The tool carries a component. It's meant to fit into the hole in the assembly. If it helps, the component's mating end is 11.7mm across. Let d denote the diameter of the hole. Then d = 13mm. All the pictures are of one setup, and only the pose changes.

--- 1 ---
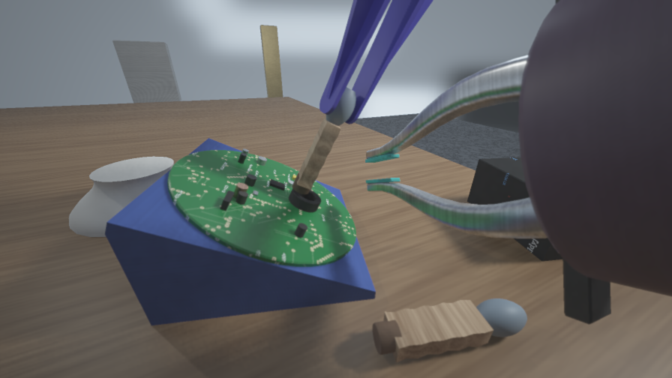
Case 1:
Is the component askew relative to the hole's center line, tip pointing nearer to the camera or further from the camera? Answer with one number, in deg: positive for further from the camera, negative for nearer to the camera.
0

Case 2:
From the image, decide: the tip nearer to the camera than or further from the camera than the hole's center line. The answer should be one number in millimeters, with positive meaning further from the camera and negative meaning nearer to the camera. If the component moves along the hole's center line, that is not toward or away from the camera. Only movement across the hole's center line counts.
-2

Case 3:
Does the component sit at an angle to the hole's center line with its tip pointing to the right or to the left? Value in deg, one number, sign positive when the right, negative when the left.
0

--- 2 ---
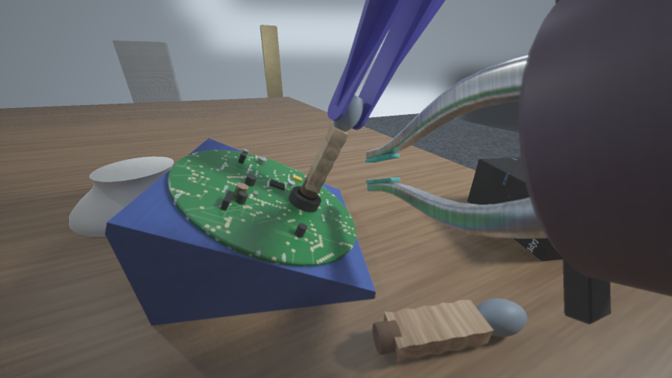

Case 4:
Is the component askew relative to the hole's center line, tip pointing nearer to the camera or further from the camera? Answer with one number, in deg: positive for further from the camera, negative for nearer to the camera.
0

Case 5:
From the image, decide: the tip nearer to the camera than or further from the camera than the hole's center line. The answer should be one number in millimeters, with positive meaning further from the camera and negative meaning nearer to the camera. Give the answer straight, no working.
2

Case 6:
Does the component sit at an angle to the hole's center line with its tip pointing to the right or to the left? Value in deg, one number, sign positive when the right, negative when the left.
0

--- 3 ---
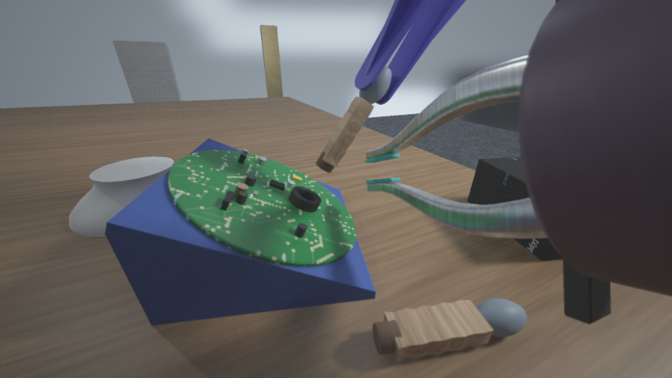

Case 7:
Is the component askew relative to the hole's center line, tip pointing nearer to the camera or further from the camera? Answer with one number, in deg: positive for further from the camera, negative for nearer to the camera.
-4

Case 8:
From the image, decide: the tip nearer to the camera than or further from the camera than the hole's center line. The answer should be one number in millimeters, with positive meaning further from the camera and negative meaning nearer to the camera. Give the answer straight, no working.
1

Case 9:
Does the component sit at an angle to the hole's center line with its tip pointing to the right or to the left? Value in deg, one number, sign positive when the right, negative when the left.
-5

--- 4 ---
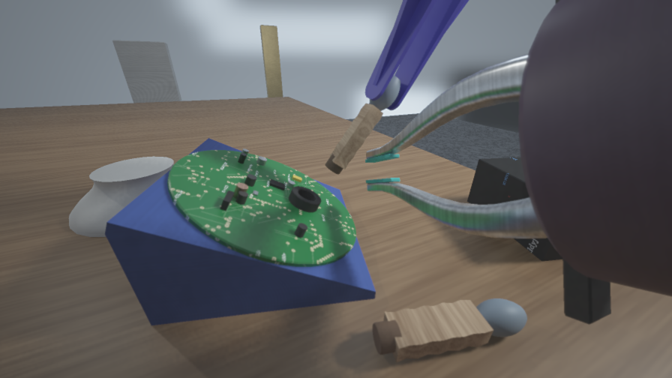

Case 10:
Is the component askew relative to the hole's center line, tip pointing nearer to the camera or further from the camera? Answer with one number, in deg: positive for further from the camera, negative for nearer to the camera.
-6

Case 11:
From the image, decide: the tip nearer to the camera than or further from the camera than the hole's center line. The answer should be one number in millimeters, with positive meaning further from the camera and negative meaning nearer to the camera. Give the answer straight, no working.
9

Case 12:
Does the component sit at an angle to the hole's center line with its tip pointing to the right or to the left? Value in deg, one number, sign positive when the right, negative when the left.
-7

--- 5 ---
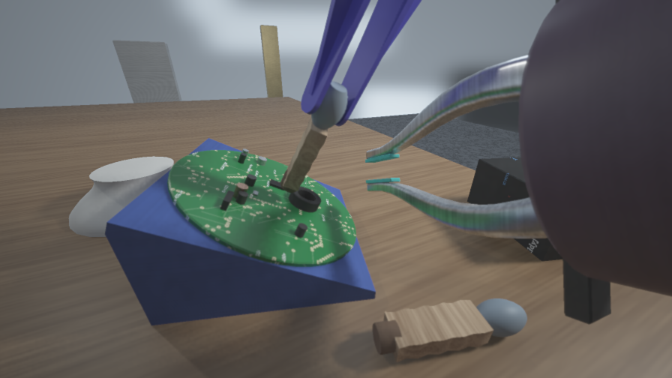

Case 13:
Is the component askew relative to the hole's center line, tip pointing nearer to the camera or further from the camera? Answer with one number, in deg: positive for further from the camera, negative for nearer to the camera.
20

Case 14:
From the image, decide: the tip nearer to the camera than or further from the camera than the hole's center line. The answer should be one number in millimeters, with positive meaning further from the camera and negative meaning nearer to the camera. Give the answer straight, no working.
-9

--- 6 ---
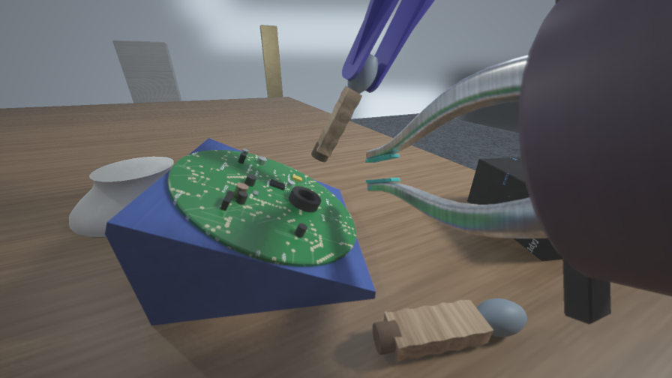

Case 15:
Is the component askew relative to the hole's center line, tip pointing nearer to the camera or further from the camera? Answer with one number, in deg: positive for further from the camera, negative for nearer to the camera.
2

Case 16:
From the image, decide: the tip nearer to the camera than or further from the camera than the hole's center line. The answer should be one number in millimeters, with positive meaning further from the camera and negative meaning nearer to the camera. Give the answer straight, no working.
11

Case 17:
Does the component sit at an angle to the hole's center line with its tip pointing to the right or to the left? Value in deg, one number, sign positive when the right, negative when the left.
-1

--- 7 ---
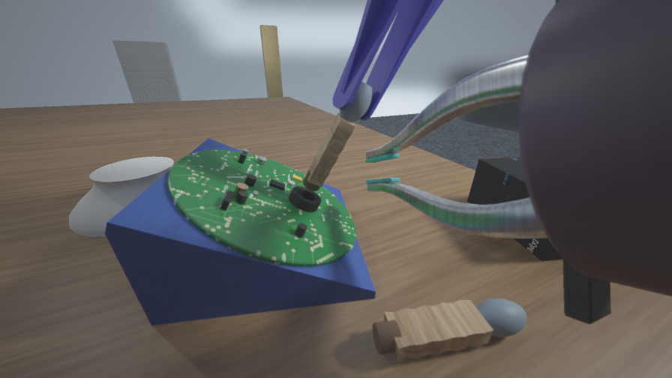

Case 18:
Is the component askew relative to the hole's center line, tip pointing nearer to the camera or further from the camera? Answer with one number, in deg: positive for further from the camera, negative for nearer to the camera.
5

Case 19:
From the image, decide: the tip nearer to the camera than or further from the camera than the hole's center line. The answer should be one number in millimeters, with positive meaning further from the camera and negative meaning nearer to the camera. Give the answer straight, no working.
-3

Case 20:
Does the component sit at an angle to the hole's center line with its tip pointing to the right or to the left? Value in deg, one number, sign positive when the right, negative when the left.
-2

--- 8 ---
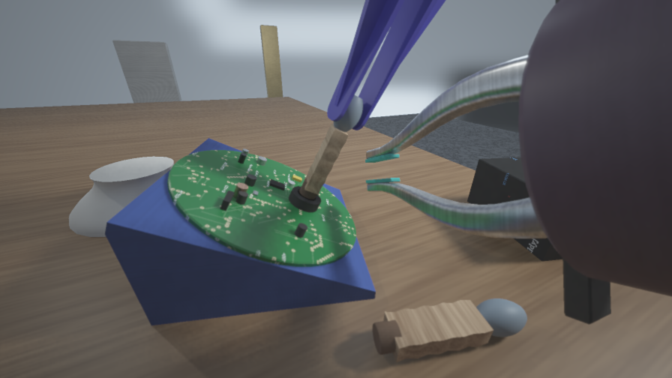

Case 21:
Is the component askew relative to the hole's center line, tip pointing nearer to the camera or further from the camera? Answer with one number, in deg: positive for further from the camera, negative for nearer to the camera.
0

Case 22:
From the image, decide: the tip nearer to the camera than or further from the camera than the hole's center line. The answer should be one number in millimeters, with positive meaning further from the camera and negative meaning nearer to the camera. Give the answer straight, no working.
0

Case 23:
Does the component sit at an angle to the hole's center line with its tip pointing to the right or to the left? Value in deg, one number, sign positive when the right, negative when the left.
0
